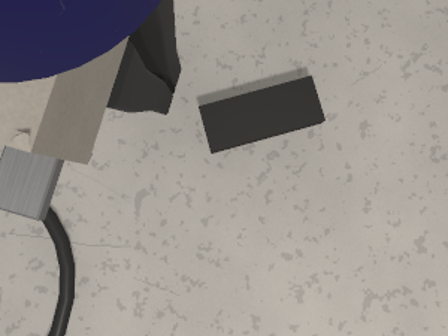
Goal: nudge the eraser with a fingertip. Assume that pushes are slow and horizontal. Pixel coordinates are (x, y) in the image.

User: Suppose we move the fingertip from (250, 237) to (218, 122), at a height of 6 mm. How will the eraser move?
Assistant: It slides, and turns clockwise by about 45° (seen from above).
